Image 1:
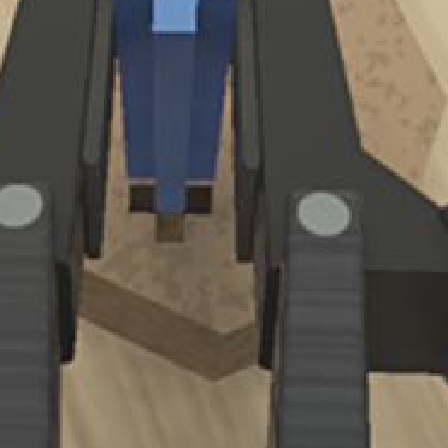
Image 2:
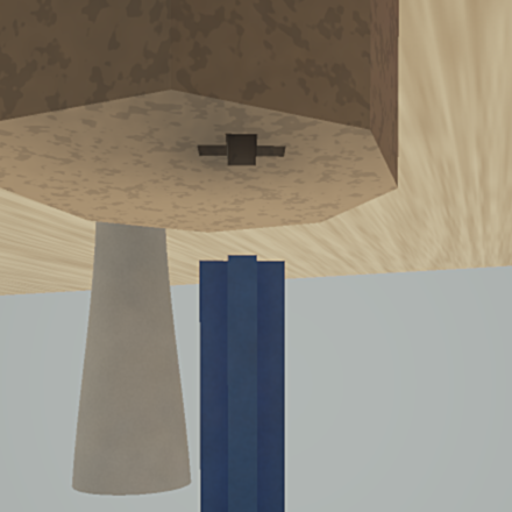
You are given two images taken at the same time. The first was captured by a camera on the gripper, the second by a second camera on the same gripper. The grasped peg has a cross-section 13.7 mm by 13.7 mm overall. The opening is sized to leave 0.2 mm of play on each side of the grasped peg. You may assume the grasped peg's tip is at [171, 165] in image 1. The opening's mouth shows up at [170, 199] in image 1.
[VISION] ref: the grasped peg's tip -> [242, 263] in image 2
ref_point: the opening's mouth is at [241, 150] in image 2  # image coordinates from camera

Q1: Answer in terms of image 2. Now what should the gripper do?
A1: It's lined up and straight, so push it straight in.
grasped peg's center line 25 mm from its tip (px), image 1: [172, 109]
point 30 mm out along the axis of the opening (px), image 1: [172, 140]
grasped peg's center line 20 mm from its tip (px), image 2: [242, 385]
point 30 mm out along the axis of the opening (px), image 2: [241, 336]
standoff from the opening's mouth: 18 mm
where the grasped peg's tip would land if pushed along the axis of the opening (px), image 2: [242, 150]
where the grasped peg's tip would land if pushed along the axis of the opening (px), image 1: [170, 199]
